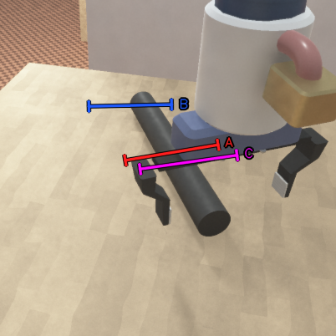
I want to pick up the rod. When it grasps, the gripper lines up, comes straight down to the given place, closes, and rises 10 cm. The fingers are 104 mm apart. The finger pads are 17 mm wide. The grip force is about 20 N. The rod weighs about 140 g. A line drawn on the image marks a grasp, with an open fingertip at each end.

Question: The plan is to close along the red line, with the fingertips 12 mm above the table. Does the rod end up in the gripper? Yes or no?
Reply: Yes
